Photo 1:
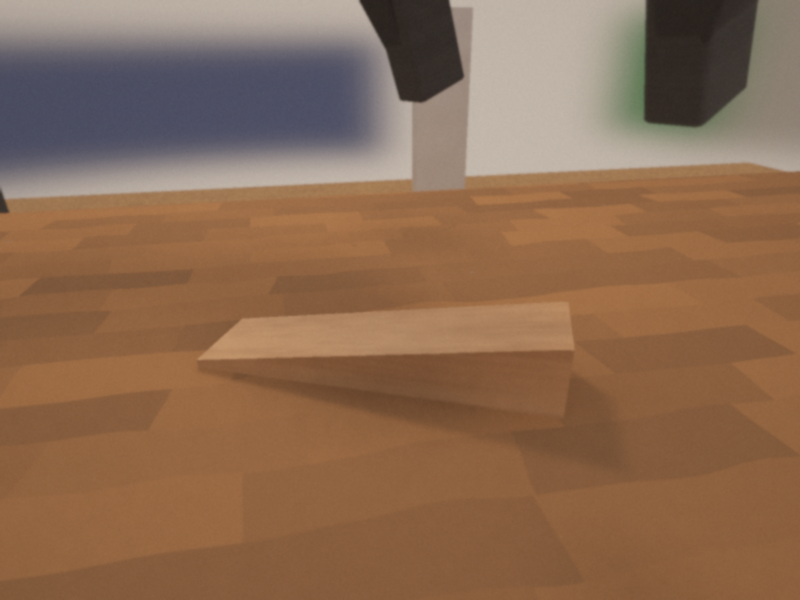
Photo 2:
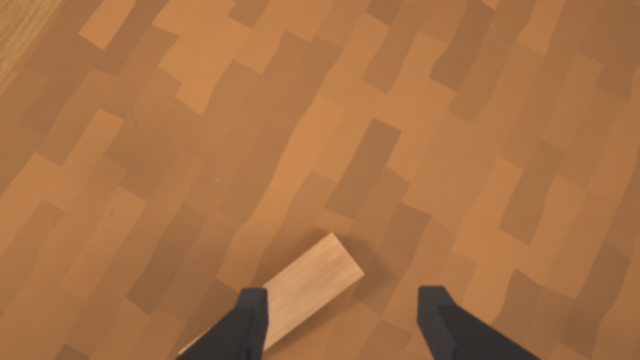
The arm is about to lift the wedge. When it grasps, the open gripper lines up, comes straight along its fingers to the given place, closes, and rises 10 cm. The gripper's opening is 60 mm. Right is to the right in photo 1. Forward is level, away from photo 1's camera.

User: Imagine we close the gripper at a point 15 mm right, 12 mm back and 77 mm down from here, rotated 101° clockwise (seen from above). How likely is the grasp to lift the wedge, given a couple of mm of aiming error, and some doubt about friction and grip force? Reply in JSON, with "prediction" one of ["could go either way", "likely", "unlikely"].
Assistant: {"prediction": "unlikely"}
